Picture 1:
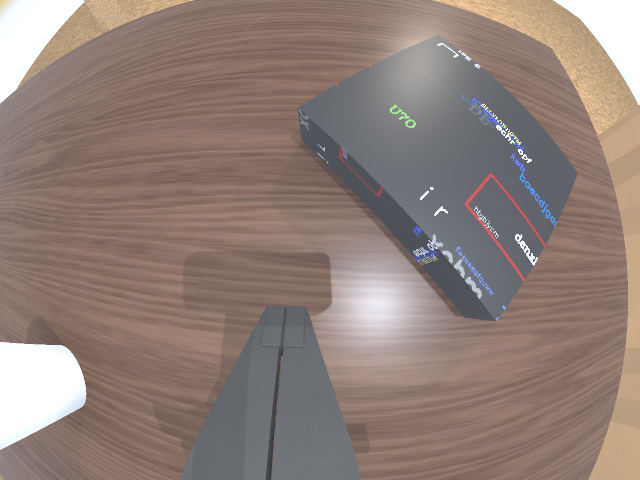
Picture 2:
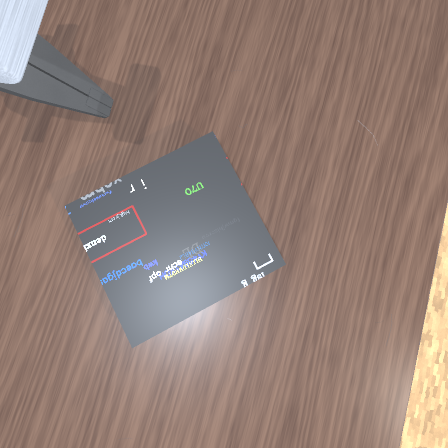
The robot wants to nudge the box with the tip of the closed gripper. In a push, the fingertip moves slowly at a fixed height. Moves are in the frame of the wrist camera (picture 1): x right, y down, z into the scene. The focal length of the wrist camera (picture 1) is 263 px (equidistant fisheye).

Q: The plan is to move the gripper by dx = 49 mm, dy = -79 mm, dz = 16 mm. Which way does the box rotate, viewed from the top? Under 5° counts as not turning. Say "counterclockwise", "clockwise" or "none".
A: clockwise

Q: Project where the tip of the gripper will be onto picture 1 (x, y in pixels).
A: (393, 137)

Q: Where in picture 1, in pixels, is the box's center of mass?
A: (462, 149)

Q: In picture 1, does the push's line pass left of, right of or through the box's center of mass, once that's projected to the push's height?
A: Left of it

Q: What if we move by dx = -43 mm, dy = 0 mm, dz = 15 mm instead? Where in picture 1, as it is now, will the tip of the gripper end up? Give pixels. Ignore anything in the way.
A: (203, 299)

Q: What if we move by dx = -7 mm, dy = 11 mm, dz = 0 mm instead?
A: (270, 335)

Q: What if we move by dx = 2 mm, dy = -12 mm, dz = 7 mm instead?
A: (292, 281)

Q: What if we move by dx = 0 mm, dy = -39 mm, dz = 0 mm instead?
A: (285, 215)
